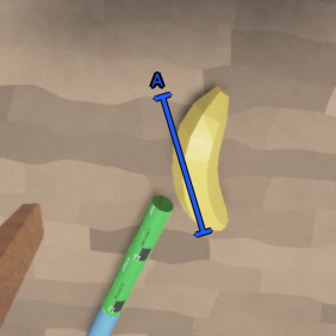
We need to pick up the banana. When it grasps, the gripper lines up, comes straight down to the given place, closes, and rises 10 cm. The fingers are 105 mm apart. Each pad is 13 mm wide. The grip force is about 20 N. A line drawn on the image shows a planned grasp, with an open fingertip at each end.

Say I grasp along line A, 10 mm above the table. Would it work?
No
